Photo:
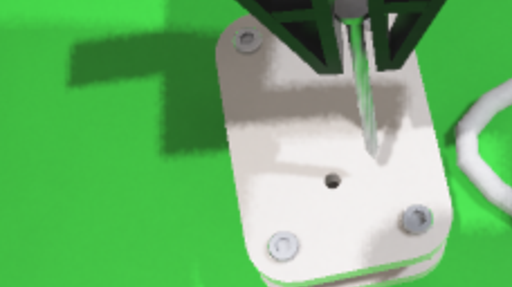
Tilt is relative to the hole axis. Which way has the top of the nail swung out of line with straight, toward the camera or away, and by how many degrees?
Away from the camera, 12°
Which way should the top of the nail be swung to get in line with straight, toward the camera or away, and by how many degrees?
Toward the camera, 12°
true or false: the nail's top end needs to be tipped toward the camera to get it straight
true
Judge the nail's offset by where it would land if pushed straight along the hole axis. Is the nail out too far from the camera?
Yes
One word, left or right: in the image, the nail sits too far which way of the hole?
right
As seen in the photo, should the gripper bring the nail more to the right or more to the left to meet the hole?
It should bring it more to the left.
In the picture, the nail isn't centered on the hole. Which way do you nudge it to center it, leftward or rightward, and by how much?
Leftward, 6 mm
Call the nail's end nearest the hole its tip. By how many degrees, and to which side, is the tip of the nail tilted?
3° to the right
